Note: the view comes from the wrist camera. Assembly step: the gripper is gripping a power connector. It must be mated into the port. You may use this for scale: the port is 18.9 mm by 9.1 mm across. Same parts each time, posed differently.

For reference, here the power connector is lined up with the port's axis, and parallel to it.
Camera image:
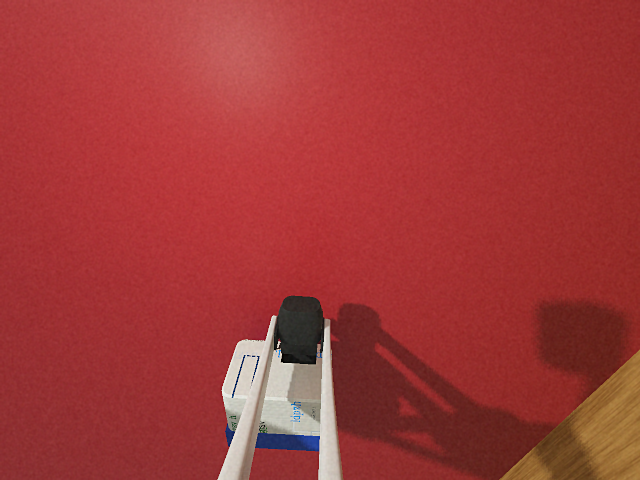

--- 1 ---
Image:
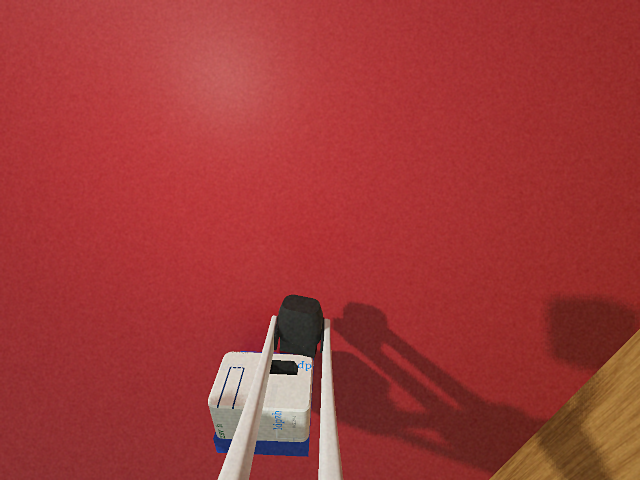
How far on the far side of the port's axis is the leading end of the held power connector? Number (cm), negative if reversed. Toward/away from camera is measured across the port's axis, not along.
-0.4
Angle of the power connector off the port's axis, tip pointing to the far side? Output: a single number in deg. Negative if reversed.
0.1
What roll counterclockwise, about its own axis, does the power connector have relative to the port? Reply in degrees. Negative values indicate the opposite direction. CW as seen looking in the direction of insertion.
-10.8
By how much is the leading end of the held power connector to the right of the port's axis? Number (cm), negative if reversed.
1.0

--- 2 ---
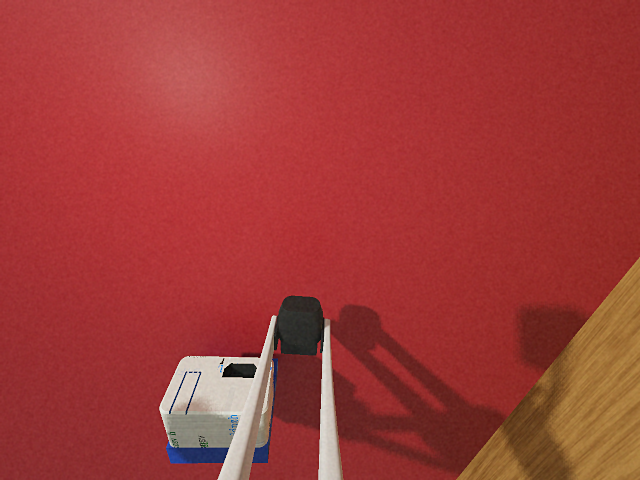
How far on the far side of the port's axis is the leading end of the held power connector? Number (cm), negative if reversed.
-0.6
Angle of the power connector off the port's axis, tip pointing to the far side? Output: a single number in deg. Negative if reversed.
1.8
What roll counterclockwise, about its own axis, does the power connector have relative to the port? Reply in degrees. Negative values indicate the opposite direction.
-3.4
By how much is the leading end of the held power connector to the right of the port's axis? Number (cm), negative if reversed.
3.2

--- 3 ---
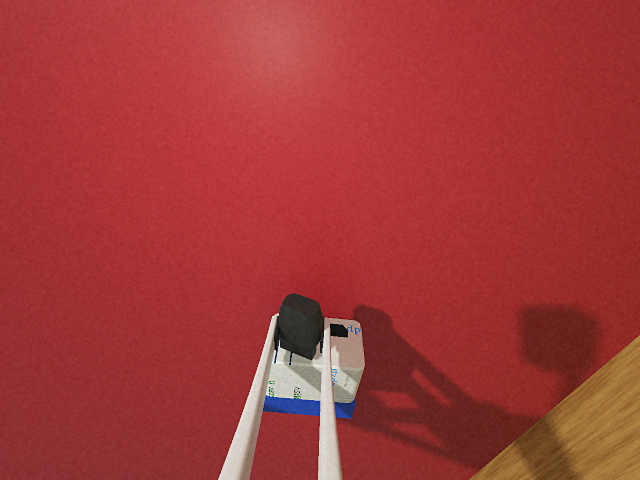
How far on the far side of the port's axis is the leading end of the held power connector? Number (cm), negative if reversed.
-1.7
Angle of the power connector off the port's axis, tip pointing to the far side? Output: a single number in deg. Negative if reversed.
-1.2
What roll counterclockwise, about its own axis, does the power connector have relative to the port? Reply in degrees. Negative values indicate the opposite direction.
-21.2
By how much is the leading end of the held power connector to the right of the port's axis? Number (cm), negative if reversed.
-1.6

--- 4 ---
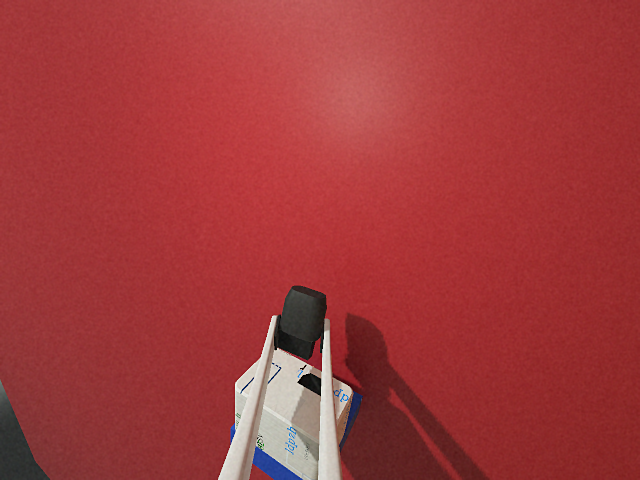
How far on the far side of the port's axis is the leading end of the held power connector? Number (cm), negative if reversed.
0.7
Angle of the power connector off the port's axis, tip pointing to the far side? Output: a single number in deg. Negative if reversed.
-17.0
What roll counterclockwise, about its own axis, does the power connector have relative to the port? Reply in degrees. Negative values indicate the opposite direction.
4.7
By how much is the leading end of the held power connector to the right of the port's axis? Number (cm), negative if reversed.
-1.4

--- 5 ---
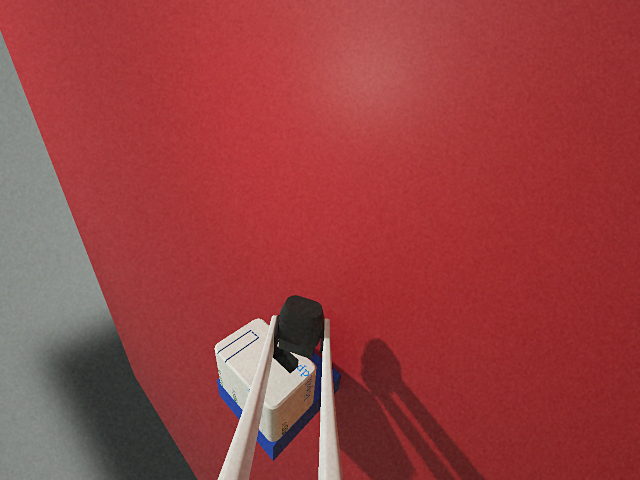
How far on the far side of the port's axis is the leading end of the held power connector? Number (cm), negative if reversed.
-0.3
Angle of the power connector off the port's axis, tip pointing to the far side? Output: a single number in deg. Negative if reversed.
3.5
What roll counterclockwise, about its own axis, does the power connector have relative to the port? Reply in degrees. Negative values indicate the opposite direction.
25.7
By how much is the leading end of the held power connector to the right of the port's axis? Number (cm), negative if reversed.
0.7

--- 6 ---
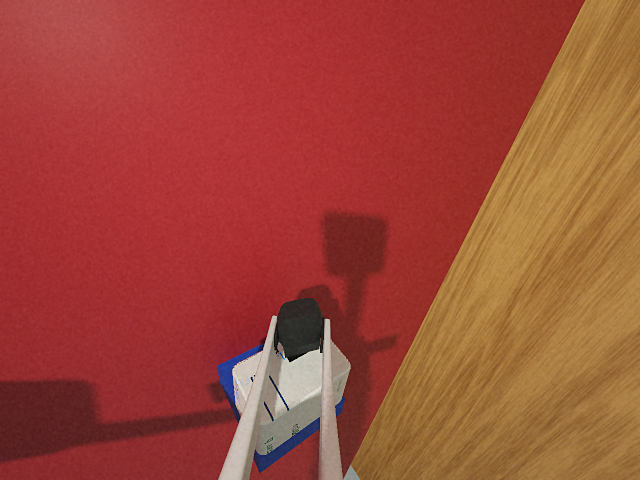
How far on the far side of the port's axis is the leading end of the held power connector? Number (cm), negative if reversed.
0.0
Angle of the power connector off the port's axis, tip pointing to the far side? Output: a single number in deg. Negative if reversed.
3.7
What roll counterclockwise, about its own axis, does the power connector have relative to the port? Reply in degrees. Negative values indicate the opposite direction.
-19.4
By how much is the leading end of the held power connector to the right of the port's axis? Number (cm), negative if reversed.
0.0

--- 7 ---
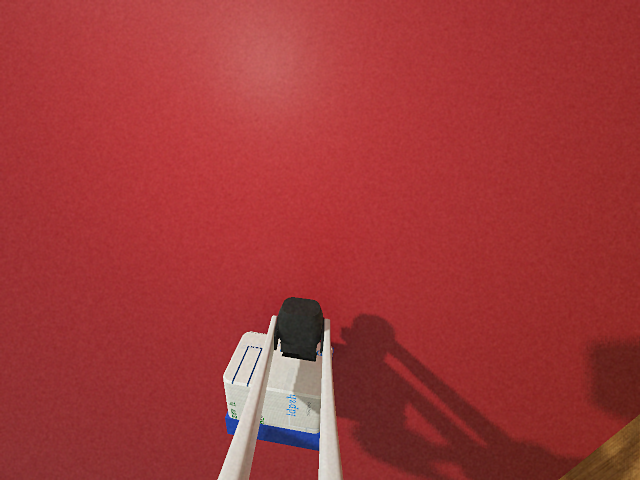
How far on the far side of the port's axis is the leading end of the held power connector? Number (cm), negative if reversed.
-0.3
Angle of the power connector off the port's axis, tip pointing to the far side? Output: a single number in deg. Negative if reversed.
5.4
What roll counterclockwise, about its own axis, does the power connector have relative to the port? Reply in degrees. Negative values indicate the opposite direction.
2.6
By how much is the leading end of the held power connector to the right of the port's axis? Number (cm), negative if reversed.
-0.1
